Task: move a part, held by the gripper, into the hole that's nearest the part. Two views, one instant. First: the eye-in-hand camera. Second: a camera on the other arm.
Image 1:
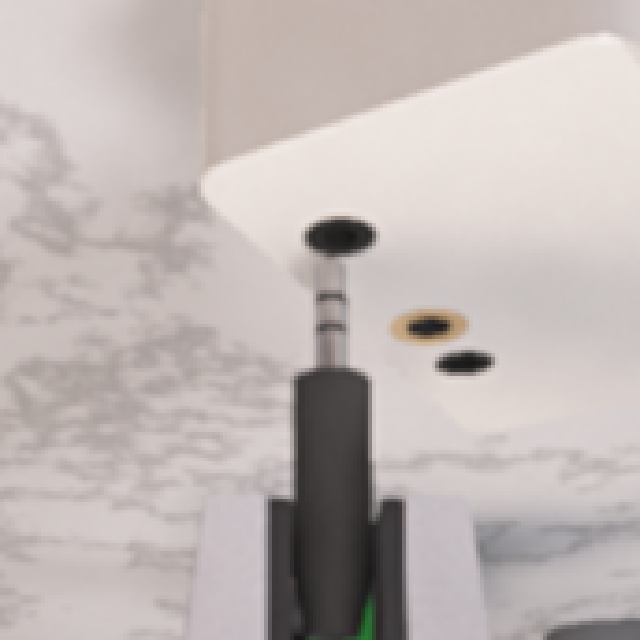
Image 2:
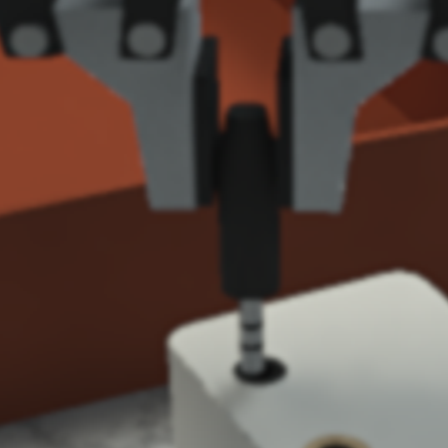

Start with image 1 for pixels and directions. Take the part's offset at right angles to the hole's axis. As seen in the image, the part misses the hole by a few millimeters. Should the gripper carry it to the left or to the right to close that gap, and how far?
To the right, 1.1 mm
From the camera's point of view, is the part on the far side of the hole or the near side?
The far side
